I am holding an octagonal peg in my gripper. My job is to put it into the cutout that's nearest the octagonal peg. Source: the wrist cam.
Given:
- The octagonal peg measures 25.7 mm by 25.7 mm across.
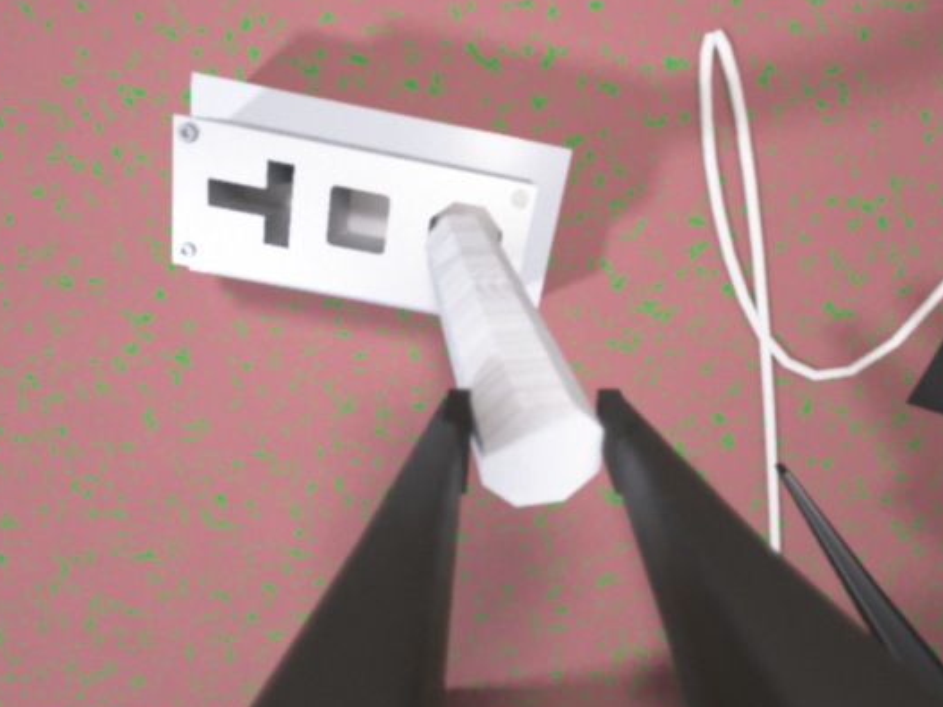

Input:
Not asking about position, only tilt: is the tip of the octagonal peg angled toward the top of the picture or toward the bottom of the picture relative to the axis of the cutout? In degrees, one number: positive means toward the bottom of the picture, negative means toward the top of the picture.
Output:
-11
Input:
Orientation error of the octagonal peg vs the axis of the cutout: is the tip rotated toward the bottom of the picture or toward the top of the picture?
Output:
up
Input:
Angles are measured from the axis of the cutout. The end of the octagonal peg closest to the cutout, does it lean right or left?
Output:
It leans left.
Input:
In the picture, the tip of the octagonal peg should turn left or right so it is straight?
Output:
right
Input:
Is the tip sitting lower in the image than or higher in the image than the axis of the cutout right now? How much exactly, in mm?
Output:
0.4 mm lower
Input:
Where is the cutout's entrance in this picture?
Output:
[463, 241]
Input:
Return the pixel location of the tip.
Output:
[460, 248]
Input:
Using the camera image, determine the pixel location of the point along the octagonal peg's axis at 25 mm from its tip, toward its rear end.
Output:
[471, 274]
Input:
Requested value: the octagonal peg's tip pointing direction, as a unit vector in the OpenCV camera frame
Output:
[-0.19, -0.53, 0.83]
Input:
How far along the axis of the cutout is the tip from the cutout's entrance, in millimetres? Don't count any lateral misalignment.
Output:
Unclear from nearly end-on: about 4 to 30 mm. A side view would help.
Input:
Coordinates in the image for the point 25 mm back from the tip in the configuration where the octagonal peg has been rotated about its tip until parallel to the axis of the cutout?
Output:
[456, 260]
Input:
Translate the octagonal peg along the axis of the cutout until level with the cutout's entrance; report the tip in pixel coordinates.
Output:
[462, 242]
